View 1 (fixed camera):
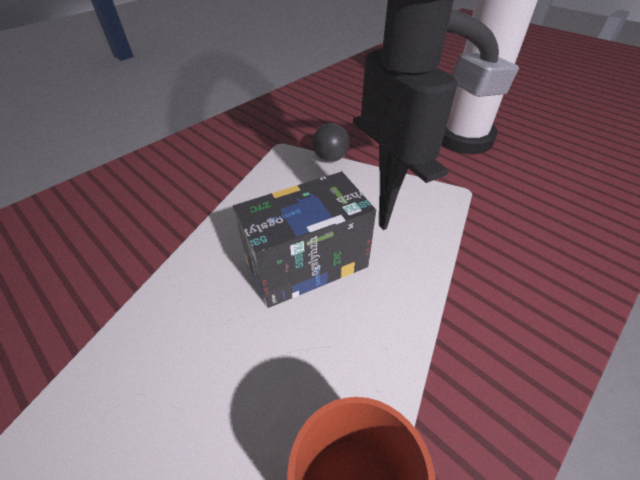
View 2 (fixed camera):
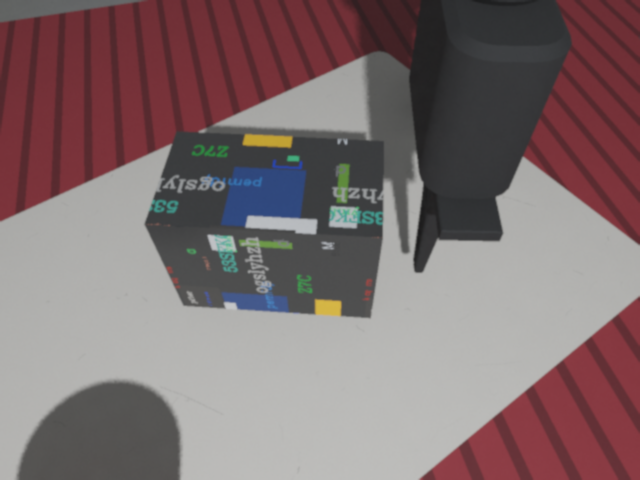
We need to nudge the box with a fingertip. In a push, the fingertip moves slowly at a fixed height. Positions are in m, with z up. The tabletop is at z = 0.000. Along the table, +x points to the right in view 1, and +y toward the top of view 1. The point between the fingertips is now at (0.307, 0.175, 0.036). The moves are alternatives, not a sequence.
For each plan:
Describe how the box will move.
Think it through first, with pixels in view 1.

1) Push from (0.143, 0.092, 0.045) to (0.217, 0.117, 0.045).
Center of mass: (305, 238)
Path: (213, 287) to (296, 264)
Looking along the push, its line passes 0.032 m right of the center of mass.
Pushing on the right turns it counterclockwise.
Answer: It slides, and turns counterclockwise by about 15° (seen from above).

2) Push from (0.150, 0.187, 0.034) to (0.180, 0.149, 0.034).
Center of mass: (305, 238)
Path: (238, 222) to (262, 247)
Looking along the push, its line passes 0.038 m right of the center of mass.
Pushing on the right turns it counterclockwise.
Answer: It slides, and turns counterclockwise by about 20° (seen from above).

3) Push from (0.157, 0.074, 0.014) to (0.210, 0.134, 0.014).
Center of mass: (305, 238)
Path: (231, 322) to (291, 271)
Looking along the push, its line passes 0.002 m right of the center of mass.
That leaves almost no lever to turn it.
Answer: It slides along with almost no turn.

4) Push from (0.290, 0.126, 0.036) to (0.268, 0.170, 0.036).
Center of mass: (305, 238)
Path: (371, 262) to (346, 230)
Looking along the push, its line passes 0.046 m right of the center of mass.
Pushing on the right turns it counterclockwise.
Answer: It slides, and turns counterclockwise by about 25° (seen from above).

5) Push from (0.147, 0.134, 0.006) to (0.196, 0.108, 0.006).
Center of mass: (305, 238)
Path: (233, 275) to (277, 296)
Looking along the push, its line passes 0.054 m right of the center of mass.
Pushing on the right turns it counterclockwise.
Answer: It slides, and turns counterclockwise by about 20° (seen from above).
